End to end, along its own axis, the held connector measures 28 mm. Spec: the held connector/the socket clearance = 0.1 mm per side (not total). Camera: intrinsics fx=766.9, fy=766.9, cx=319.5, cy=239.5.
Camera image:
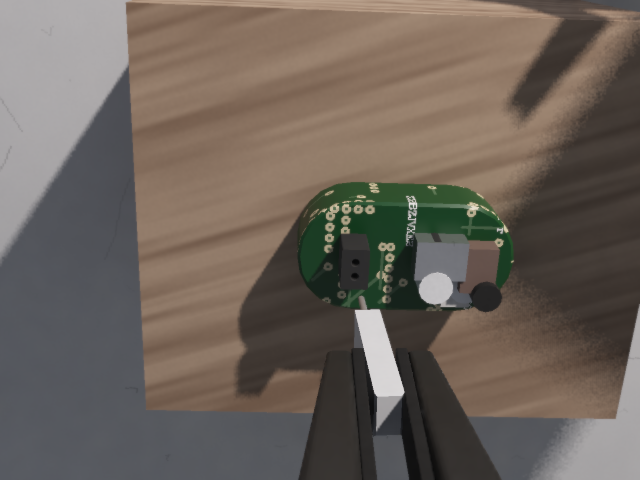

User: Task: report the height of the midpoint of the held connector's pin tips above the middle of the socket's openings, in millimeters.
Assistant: 14
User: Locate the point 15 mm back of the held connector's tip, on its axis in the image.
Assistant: (374,357)
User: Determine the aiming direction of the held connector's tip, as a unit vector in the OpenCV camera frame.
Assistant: [-0.07, -0.38, 0.92]
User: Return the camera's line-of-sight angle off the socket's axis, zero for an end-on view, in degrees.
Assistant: 24
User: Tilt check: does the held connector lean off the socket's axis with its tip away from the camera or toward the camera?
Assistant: Toward
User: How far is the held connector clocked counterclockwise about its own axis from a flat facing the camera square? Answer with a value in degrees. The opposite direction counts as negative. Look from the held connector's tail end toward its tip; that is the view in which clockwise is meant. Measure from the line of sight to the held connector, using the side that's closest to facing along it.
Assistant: -14
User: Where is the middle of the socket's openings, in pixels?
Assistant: (355,269)
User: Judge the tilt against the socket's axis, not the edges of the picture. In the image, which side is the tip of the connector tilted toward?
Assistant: Left
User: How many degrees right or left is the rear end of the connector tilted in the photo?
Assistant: 2° right.
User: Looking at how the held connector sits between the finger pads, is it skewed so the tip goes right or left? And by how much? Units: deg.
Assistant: 4° left
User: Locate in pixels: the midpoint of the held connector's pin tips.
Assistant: (360,306)
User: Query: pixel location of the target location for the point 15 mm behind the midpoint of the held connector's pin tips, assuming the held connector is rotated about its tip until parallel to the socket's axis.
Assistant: (369,355)
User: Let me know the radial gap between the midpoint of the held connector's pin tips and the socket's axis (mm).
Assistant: 0
